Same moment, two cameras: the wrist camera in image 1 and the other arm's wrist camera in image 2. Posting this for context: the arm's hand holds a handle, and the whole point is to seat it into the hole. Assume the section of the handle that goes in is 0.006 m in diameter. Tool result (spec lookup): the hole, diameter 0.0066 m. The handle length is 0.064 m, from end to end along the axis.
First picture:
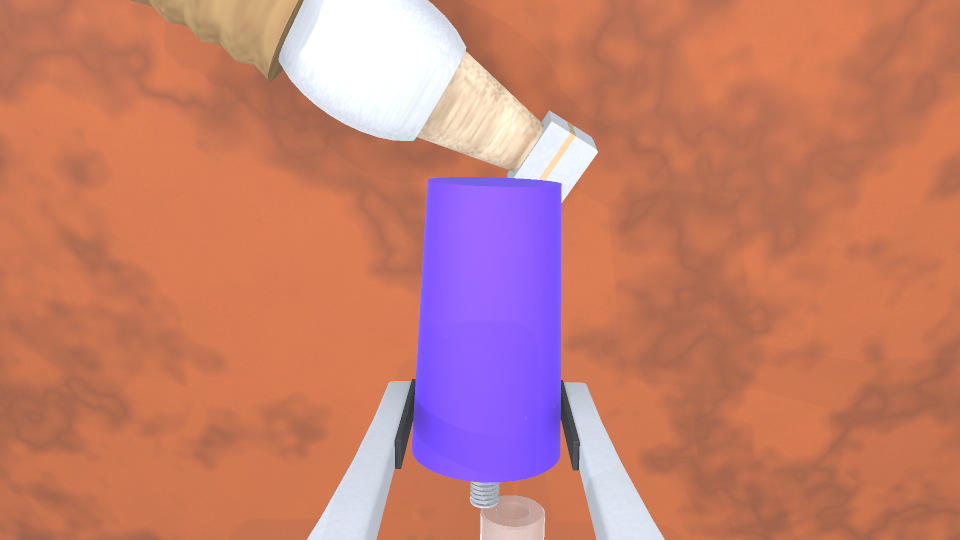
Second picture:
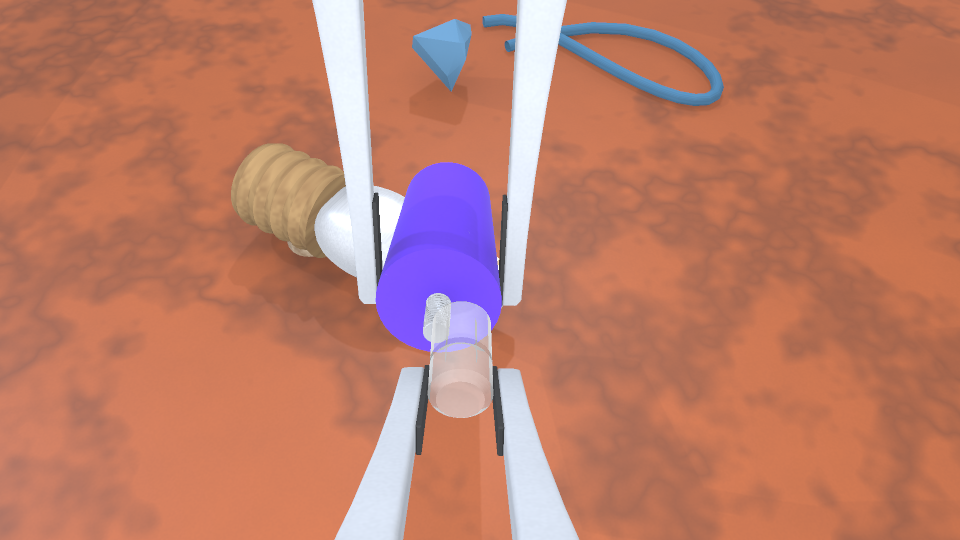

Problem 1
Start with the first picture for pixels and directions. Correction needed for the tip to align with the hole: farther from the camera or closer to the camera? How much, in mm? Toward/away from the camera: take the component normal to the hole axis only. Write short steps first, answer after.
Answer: The first picture: tip at [484, 501], hole at [512, 510]
The second picture: tip at [435, 333], hole at [461, 323]
Let g be the gap along the axis, d the offset away from the first picture's camera, and s the offset to the right in the first picture
s ≈ -5.7 mm
In the first picture it looks 1.4 mm out along the axis: 0.87 g + 0.5 d + 0.01 s = 1.4
In the second picture it looks -2.1 mm out along the axis: 0.61 g - 0.79 d + 0.02 s = -2.1
Solving: g = 0.2 mm, d = 2.6 mm
Final answer: closer, 2.6 mm
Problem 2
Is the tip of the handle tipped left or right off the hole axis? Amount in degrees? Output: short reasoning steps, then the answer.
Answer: Tip at [484, 501]
50 mm back along its center line: [492, 257]
If it were straight, that would be at [488, 258]
The difference has a component of 3.9 px right
At about 5.3 px/mm, that's 3.9 / 5.3 = 0.7 mm
Its back end leans asin(0.7 / 50) = 1° that way, so its tip points left
Final answer: left, 1°
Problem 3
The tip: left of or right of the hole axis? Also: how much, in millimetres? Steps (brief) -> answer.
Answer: Tip at [484, 501], hole at [512, 510]
Gap along the axis ≈ 0.2 mm
Pushed straight in, it lands at [484, 502]
Its miss has a component of 28.7 px left
Scale that way ≈ 5.0 px/mm
Offset = 28.7 / 5.0 = 5.7 mm
Final answer: left, 5.7 mm
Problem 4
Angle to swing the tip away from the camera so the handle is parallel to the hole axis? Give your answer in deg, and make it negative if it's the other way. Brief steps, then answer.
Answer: If it were straight, the handle would be seen about 61° from end-on
It's seen about 62° from end-on
Its back end leans 62 - 61 = 1° farther from the camera, so its tip points closer to the camera
Final answer: 1
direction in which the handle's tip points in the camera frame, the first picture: [-0.03, 0.98, 0.19]
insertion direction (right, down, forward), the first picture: [-0.01, 0.98, 0.20]
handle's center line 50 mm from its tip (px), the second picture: [445, 224]
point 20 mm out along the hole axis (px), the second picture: [462, 273]
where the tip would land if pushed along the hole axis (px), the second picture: [435, 333]
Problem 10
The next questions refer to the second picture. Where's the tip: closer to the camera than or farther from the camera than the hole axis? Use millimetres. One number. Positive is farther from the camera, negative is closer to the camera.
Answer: 2.9
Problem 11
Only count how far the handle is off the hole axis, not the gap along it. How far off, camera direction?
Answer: 2.9 mm too far from the camera.
